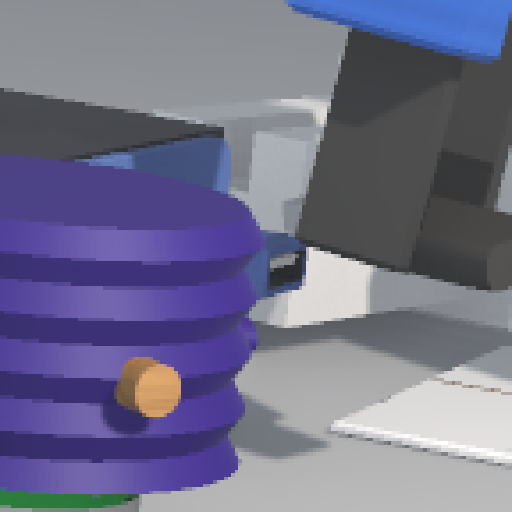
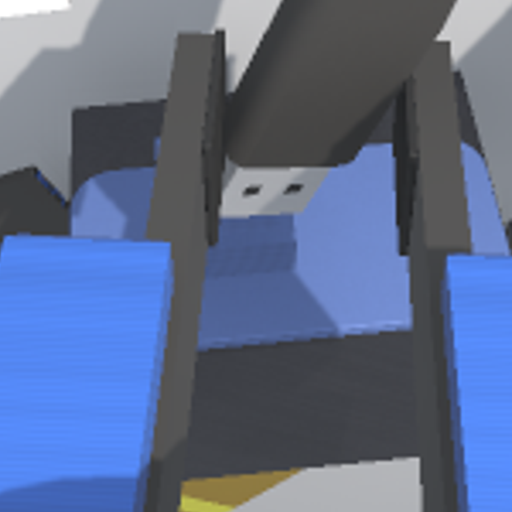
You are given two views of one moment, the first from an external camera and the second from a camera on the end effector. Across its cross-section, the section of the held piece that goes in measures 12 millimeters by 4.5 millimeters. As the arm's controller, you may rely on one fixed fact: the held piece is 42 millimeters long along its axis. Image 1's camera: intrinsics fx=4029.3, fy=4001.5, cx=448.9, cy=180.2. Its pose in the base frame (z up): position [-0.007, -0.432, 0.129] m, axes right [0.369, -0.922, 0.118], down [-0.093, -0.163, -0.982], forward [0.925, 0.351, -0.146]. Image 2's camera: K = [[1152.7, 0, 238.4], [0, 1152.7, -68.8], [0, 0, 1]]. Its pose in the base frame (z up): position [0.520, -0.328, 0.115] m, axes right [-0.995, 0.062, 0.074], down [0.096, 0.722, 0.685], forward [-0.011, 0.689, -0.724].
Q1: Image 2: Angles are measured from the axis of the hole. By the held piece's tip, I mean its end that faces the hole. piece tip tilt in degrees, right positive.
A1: -22

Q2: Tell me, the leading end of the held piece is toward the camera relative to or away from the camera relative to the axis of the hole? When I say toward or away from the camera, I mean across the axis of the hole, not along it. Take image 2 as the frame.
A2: toward

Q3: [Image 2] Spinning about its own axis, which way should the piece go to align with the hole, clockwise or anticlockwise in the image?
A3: It should go clockwise.

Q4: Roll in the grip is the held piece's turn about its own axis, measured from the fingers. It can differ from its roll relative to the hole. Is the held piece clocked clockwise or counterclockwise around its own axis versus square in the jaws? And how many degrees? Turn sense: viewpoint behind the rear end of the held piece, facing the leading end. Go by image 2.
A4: counterclockwise, 19°

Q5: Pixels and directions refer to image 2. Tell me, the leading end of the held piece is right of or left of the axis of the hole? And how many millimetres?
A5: right, 4.0 mm

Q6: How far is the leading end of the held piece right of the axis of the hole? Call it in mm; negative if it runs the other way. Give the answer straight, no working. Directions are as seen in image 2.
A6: 4.0
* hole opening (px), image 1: [286, 268]
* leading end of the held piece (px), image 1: [312, 207]
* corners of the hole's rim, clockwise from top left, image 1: [271, 257], [305, 247], [302, 280], [267, 290]
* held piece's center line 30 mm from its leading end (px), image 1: [463, 244]
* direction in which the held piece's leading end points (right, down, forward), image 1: [-0.72, -0.17, 0.67]
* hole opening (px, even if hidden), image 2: [214, 154]
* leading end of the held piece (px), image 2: [252, 199]
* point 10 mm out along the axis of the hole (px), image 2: [208, 106]
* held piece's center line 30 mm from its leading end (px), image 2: [346, 40]
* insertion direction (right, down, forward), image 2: [0.06, 0.72, 0.69]
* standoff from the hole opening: 4.7 mm
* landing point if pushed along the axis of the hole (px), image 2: [254, 221]
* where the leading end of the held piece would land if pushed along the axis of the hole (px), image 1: [282, 202]

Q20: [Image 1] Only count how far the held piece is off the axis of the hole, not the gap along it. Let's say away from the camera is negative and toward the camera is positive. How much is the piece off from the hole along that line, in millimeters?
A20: +6.0 mm

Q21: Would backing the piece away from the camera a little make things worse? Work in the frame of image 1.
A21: No

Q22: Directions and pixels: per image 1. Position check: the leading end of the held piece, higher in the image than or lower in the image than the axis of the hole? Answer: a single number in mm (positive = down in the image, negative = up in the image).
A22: -9.5
